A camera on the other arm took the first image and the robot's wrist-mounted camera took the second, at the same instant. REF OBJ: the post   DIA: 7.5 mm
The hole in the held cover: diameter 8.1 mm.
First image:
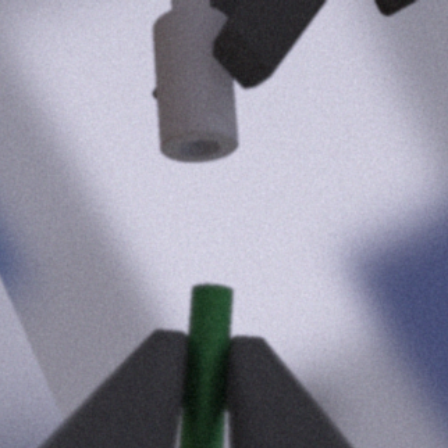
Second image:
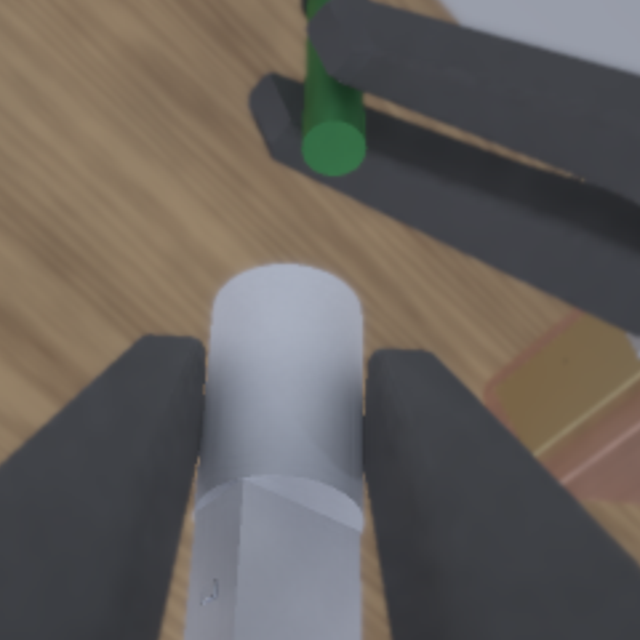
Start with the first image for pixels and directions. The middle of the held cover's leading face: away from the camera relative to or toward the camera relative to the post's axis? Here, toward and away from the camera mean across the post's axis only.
Away
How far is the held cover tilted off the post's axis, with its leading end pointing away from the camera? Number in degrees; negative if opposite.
6
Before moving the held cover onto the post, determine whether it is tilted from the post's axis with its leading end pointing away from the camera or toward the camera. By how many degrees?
Away, 6 degrees
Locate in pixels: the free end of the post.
x=212, y=289
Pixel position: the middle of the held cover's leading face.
x=199, y=148
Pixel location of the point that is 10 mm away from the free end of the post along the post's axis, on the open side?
x=216, y=235
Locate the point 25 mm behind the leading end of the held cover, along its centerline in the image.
x=190, y=24
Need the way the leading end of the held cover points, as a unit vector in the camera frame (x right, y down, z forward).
[0.07, 0.99, -0.12]
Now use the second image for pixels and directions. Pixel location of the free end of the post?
x=333, y=148
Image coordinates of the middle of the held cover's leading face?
x=287, y=312
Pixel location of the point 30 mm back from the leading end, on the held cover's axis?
x=275, y=582
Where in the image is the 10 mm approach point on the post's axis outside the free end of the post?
x=333, y=196
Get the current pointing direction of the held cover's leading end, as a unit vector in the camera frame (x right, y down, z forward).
[0.05, -0.75, 0.66]
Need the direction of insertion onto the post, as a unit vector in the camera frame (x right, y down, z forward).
[0.05, -0.62, 0.78]
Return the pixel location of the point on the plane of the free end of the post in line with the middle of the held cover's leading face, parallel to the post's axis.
x=294, y=162
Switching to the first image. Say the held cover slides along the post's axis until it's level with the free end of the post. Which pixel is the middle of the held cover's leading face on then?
x=188, y=291
